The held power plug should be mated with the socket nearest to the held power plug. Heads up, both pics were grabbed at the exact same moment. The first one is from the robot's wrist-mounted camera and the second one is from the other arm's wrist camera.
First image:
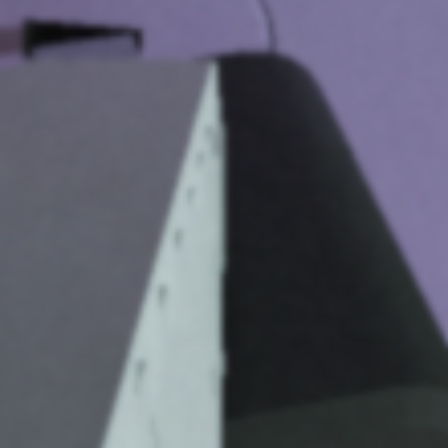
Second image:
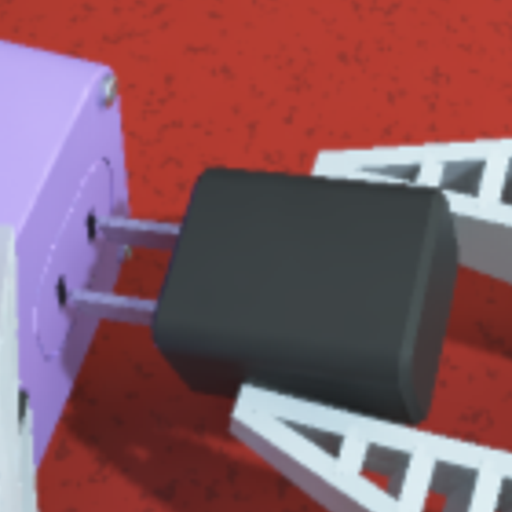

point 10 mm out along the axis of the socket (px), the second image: (137, 275)
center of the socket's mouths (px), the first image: (77, 128)
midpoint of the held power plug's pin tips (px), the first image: (92, 134)
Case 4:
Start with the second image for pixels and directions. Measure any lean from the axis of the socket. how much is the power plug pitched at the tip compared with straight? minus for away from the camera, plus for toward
-12.7°
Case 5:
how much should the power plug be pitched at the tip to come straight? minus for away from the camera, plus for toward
+12.7°
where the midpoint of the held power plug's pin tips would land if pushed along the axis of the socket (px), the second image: (73, 260)
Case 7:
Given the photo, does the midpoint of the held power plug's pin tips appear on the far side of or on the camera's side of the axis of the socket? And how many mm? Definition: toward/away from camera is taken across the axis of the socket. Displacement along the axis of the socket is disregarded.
camera's side, 2 mm
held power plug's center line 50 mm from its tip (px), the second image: (409, 306)
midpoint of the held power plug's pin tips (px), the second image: (89, 265)
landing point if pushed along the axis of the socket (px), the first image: (96, 115)
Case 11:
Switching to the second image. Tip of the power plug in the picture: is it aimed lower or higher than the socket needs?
lower
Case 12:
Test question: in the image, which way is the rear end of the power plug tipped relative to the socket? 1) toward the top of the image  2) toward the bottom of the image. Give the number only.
1
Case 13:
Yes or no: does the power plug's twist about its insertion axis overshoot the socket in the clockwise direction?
No
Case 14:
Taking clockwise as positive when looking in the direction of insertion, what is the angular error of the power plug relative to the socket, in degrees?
-8.0°
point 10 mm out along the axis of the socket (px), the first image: (59, 202)
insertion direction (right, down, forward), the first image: [-0.09, -0.43, 0.90]
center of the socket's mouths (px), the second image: (76, 258)
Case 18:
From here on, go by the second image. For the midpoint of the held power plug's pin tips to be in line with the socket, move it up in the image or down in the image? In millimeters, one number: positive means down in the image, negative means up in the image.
0
